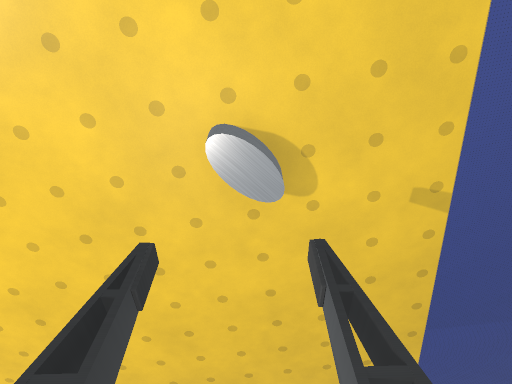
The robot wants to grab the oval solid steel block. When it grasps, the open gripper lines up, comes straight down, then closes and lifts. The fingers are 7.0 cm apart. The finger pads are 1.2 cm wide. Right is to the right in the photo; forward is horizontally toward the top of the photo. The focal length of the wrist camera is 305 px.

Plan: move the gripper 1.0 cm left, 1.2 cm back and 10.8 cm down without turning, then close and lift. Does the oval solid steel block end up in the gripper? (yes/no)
no

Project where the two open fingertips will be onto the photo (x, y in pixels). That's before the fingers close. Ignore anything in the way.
(182, 167) and (271, 166)

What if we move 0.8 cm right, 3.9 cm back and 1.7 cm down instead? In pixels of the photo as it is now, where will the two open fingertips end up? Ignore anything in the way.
(190, 281) and (311, 278)

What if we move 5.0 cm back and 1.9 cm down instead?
(179, 292) and (295, 289)

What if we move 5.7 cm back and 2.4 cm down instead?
(182, 293) and (293, 290)

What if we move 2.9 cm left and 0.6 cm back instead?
(98, 262) and (246, 259)

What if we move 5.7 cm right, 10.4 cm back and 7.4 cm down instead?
(268, 283) and (350, 281)

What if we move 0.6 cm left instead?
(143, 252) and (294, 249)

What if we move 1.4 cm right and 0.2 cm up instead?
(187, 255) and (339, 251)

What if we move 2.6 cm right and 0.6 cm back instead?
(213, 260) and (360, 257)
